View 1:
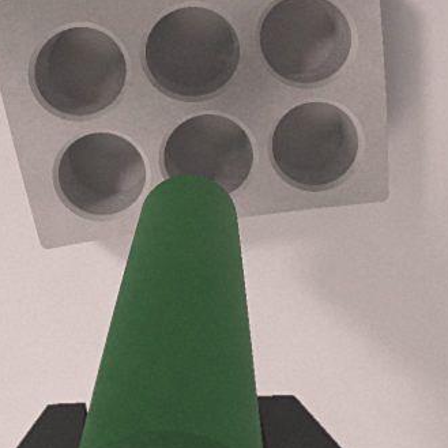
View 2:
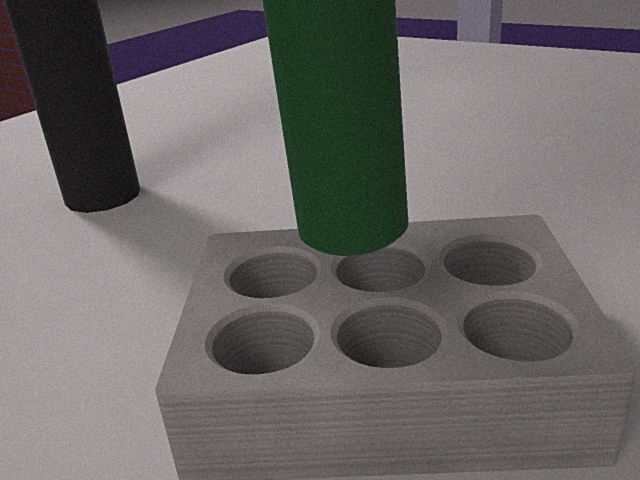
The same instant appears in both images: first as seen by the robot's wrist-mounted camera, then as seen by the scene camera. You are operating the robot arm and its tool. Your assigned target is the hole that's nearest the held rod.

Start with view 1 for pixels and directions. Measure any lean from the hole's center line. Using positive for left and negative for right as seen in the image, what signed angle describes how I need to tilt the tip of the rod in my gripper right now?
3°
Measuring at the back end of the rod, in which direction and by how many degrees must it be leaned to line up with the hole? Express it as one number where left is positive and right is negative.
-3°
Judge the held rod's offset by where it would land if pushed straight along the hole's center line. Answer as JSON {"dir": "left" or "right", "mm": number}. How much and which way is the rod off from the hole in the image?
{"dir": "left", "mm": 9}
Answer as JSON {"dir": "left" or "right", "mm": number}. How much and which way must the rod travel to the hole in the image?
{"dir": "right", "mm": 9}
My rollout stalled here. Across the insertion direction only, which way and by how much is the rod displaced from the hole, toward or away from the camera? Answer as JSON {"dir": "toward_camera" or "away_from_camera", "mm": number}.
{"dir": "away_from_camera", "mm": 8}
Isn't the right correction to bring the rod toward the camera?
Yes
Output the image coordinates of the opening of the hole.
[208, 158]
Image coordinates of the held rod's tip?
[188, 218]
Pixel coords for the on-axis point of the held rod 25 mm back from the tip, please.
[186, 248]
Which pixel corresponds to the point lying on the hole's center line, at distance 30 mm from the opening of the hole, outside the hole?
[213, 181]
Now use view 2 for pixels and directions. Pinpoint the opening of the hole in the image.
[388, 329]
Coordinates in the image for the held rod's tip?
[353, 231]
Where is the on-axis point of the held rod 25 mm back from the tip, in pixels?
[344, 148]
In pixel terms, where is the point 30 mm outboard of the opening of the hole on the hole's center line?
[386, 250]
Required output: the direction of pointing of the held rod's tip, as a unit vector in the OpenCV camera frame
[0.12, 0.87, 0.48]
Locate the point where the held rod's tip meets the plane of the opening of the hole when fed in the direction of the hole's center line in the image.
[360, 346]
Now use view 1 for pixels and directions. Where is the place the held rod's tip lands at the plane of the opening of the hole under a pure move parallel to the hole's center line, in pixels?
[186, 181]
